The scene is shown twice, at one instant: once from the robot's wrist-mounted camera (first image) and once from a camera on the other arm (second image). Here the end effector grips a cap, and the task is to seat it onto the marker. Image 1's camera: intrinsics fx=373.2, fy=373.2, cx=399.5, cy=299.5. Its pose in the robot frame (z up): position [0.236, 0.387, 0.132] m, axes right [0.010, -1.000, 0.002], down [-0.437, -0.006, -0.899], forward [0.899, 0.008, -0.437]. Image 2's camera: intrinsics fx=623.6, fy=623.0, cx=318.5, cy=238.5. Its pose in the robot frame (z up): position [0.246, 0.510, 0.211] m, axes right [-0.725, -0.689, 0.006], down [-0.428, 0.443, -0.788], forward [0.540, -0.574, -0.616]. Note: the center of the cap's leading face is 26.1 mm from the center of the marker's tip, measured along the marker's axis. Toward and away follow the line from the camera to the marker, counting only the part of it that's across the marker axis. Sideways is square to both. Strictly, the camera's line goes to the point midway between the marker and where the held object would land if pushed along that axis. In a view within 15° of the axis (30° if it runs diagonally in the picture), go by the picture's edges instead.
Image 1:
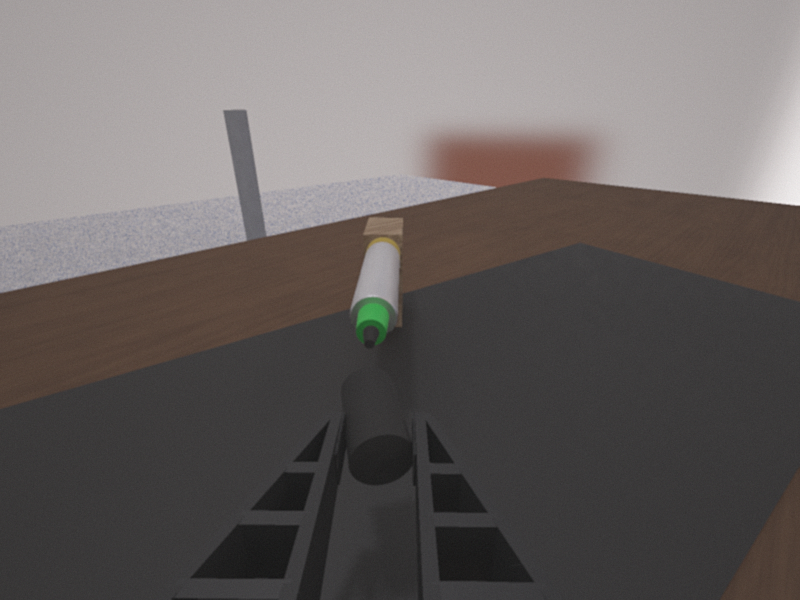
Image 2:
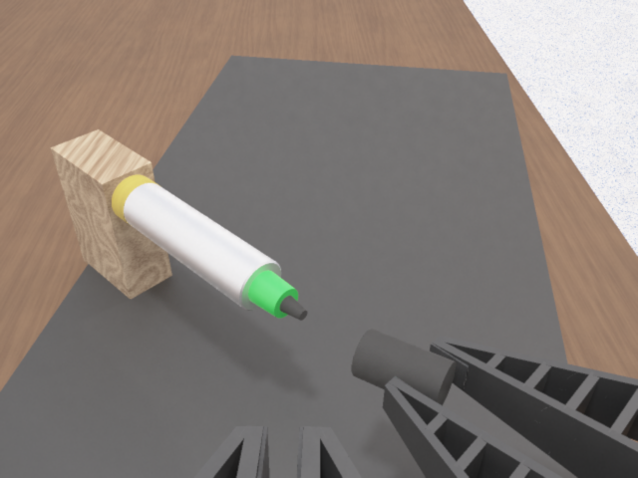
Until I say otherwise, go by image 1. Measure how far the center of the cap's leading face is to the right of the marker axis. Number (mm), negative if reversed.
1.6

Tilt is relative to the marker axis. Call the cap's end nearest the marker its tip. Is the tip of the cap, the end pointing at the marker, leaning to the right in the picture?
No

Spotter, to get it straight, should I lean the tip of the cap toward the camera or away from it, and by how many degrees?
Toward the camera, 4°

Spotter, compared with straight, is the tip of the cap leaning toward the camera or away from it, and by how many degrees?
Away from the camera, 4°
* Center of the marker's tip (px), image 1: [369, 344]
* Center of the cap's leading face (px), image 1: [367, 389]
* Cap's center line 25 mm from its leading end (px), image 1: [379, 448]
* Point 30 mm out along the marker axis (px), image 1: [361, 397]
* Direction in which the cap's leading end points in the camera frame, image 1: [-0.21, -0.40, 0.89]
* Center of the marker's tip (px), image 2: [303, 315]
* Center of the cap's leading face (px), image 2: [363, 352]
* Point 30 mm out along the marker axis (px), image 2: [369, 360]
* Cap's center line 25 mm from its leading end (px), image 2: [433, 382]
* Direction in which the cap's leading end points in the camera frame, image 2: [-0.86, -0.30, 0.42]
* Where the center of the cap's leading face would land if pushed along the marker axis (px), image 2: [306, 313]
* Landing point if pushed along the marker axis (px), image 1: [373, 344]

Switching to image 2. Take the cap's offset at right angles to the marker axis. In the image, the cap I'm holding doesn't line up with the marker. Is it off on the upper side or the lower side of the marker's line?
upper

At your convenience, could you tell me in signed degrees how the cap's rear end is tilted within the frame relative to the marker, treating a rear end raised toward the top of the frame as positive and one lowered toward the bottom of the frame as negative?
+11°

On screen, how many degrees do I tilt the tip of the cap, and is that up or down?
11°, up
